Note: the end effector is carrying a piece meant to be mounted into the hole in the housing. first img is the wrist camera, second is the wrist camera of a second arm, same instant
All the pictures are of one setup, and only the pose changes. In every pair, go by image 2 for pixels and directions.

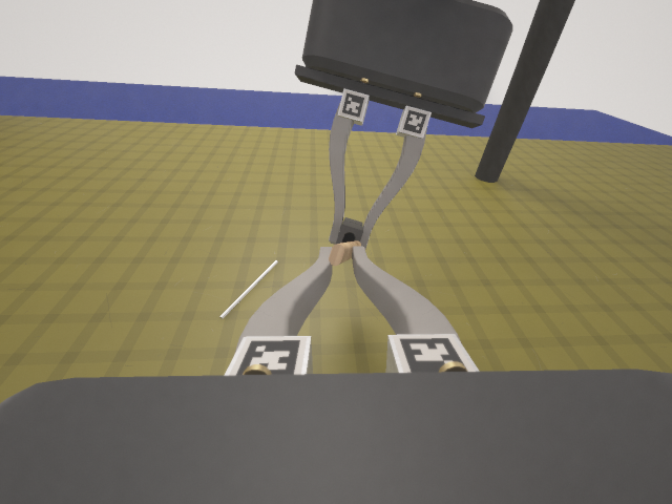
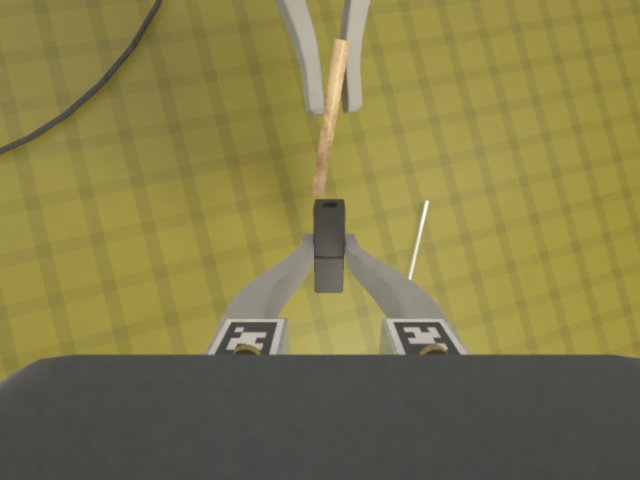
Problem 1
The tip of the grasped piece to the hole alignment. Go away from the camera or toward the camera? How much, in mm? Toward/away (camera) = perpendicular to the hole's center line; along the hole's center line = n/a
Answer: toward, 2.3 mm

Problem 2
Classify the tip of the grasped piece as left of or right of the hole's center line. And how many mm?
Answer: left, 6.0 mm

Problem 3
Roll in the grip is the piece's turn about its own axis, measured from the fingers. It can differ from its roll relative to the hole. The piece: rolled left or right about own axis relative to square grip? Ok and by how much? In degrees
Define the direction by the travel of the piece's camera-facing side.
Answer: left, 20°

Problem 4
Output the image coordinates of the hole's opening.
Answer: [329, 204]

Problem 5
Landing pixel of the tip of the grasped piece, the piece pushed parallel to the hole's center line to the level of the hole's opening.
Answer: [318, 202]

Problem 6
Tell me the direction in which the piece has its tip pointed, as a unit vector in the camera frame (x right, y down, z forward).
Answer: [-0.16, 0.85, 0.50]

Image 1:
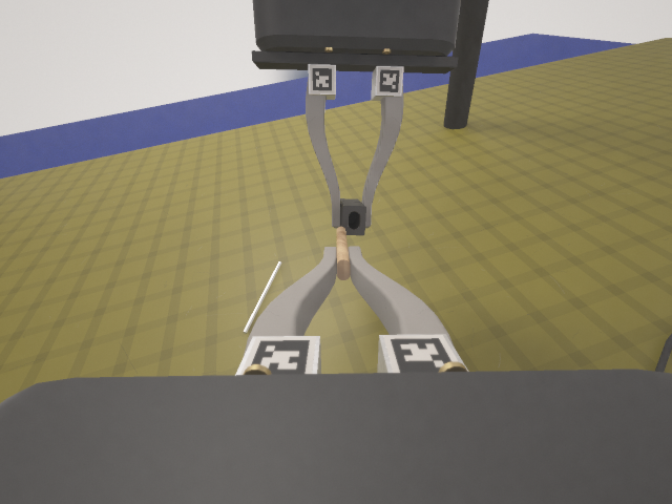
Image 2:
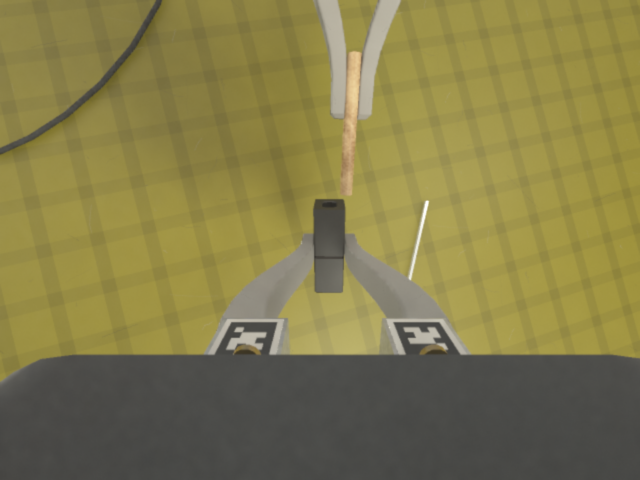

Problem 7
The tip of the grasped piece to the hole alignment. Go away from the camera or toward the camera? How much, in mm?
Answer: toward, 8.9 mm

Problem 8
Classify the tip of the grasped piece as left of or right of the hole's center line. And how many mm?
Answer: right, 8.5 mm

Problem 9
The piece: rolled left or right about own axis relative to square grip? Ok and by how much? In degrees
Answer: 0°

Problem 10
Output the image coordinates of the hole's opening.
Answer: [329, 204]

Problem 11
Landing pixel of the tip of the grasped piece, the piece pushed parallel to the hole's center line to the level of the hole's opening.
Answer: [345, 199]

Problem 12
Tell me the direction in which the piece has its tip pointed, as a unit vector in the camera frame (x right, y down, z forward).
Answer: [-0.03, 0.93, 0.35]

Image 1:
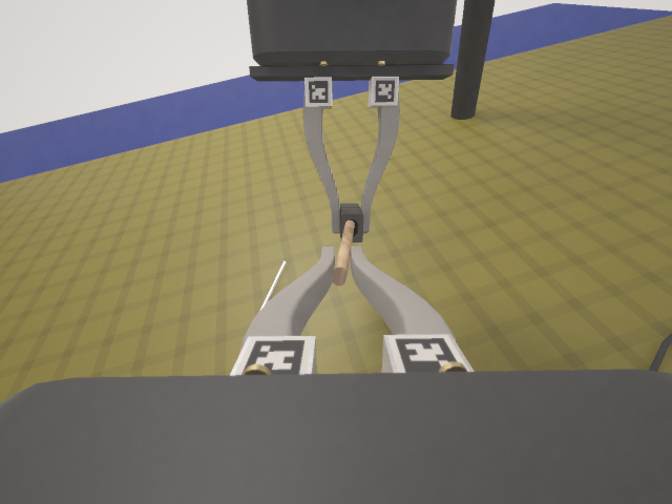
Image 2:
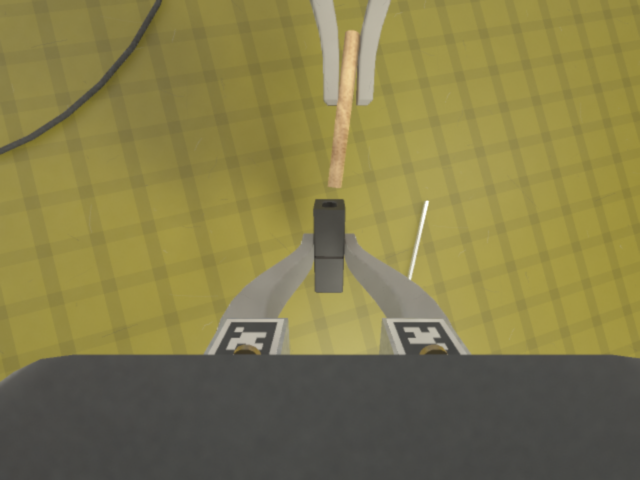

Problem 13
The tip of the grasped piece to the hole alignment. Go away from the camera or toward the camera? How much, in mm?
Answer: away, 3.1 mm

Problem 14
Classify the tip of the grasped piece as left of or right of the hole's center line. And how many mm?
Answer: right, 2.5 mm

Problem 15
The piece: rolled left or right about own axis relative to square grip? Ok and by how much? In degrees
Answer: left, 11°

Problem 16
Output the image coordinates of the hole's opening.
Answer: [329, 204]

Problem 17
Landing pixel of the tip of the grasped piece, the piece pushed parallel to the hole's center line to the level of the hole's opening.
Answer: [334, 205]

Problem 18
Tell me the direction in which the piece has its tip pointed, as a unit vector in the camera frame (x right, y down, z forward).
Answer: [-0.11, 0.95, 0.28]

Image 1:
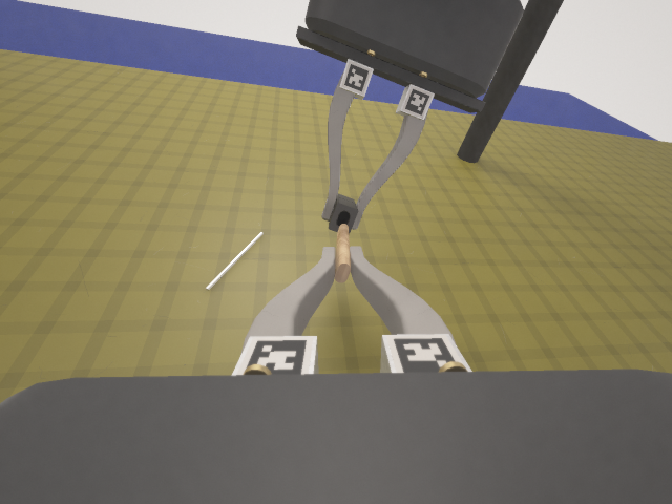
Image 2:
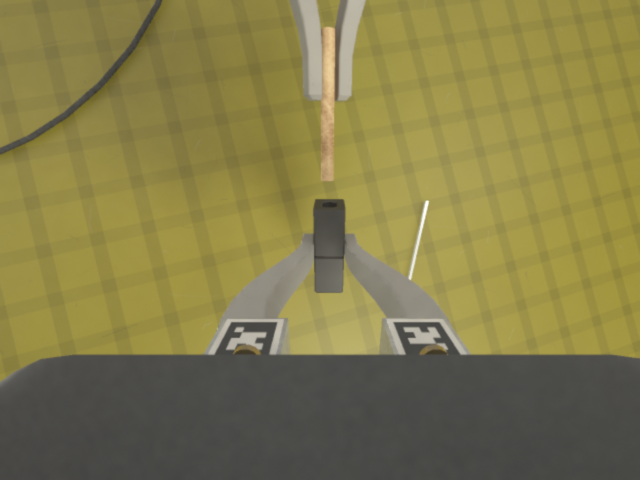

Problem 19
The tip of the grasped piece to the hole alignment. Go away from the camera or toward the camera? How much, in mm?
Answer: toward, 5.0 mm

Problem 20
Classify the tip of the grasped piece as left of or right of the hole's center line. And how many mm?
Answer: left, 1.2 mm

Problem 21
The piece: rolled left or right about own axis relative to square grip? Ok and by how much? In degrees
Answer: left, 20°

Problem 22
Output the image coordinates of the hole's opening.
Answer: [329, 204]

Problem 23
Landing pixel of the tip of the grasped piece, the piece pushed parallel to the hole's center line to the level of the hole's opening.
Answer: [327, 201]

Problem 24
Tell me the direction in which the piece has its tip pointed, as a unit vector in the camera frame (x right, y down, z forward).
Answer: [0.00, 0.94, 0.34]

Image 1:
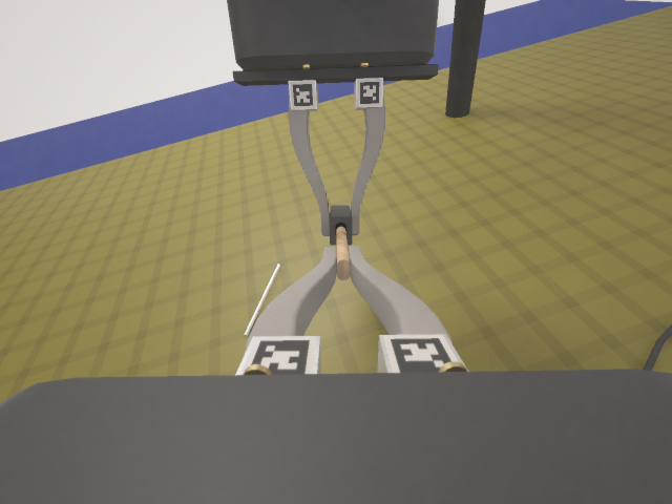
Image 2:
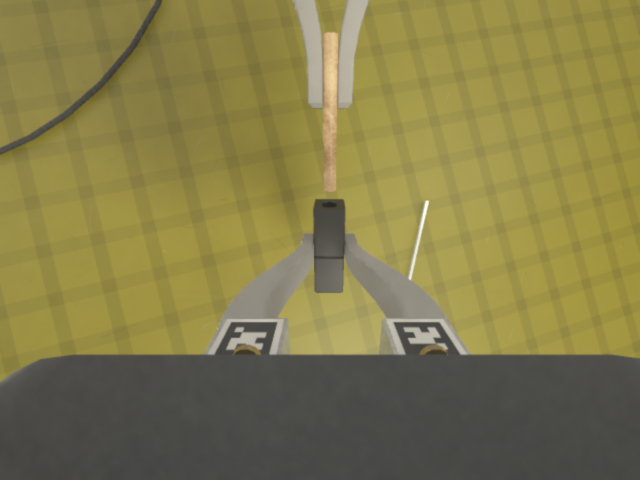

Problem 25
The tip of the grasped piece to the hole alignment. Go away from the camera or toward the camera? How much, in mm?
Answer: 0.0 mm

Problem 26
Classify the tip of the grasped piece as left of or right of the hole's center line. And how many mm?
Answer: 0.0 mm

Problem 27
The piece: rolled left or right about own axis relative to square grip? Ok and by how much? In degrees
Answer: 0°

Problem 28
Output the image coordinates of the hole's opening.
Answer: [329, 204]

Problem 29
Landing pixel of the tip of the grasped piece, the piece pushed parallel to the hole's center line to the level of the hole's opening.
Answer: [329, 204]

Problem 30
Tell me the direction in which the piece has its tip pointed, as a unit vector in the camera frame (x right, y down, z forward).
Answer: [0.00, 0.92, 0.40]

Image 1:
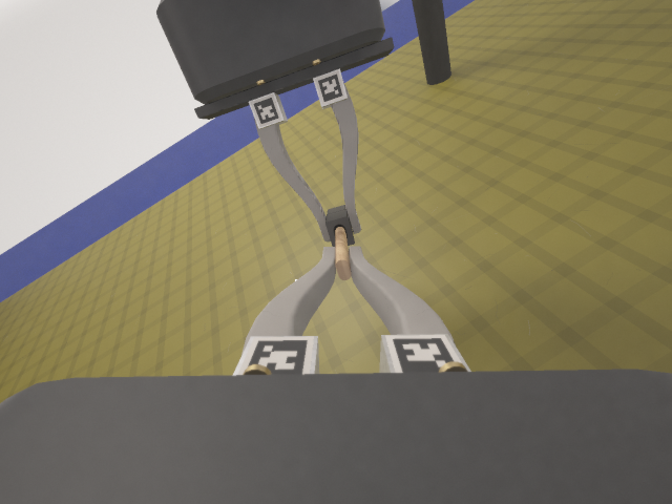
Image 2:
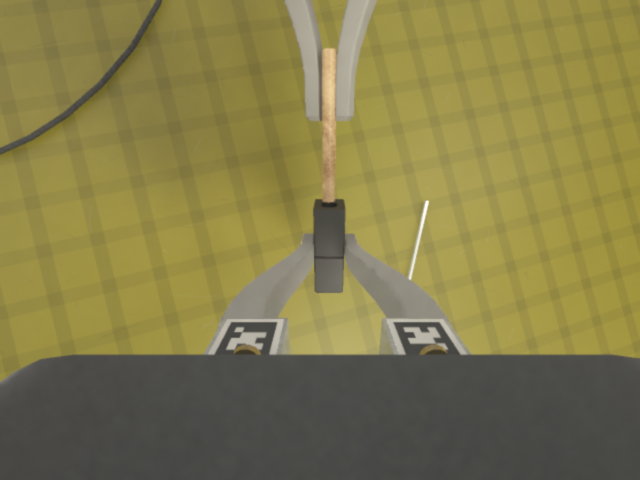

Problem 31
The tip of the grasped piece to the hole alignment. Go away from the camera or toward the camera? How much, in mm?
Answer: 0.0 mm

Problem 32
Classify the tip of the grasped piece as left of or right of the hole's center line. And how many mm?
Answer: left, 0.4 mm

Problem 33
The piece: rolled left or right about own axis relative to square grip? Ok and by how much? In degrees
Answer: right, 16°

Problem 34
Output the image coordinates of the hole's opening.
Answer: [329, 204]

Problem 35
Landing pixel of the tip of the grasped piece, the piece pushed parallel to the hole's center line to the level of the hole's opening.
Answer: [328, 204]

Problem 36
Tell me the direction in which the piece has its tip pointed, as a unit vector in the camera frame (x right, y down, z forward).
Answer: [0.00, 0.92, 0.40]
